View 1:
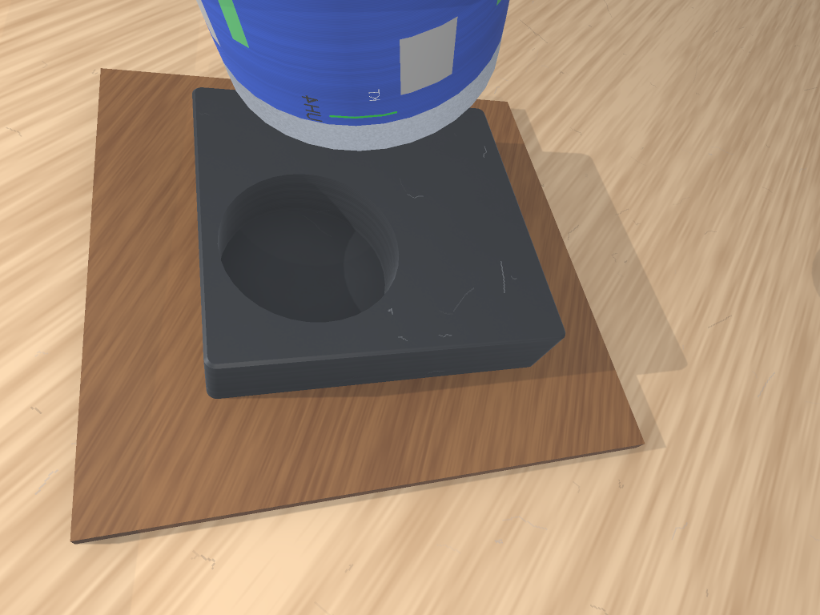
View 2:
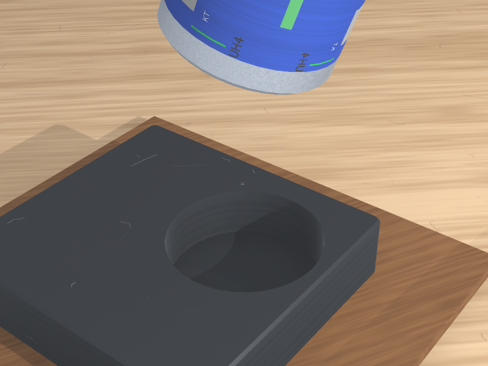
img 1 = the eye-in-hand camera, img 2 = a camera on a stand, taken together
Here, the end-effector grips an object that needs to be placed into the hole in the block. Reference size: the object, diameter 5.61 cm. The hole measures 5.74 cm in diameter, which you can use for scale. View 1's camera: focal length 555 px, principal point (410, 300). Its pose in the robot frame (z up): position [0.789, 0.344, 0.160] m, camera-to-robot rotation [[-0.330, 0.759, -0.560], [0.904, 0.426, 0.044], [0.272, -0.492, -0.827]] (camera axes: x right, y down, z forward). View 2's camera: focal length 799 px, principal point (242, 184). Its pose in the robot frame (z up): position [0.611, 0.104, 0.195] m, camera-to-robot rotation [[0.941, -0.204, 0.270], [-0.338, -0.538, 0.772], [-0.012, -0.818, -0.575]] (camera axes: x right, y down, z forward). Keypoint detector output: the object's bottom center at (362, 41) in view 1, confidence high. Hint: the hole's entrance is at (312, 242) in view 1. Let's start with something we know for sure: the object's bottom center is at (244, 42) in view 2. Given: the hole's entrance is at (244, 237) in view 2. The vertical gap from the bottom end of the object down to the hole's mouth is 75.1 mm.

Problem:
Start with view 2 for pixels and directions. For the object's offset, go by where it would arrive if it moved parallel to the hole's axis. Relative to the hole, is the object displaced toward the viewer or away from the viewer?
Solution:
Away from the viewer
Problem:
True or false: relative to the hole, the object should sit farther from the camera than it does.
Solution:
False
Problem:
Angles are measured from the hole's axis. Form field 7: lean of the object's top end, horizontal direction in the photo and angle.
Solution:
Right, 19°
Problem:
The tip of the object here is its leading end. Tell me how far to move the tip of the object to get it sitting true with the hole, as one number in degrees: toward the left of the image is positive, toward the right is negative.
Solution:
-19°
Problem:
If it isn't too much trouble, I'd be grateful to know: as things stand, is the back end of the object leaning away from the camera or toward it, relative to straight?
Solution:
Toward
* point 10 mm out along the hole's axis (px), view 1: (316, 223)
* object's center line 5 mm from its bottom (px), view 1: (360, 21)
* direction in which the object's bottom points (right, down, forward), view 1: [0.00, 0.33, 0.94]
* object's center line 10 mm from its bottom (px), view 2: (255, 14)
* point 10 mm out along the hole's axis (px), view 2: (244, 215)
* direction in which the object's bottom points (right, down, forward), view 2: [-0.31, 0.73, 0.61]
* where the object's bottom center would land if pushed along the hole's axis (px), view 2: (246, 234)
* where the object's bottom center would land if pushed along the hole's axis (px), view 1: (315, 248)
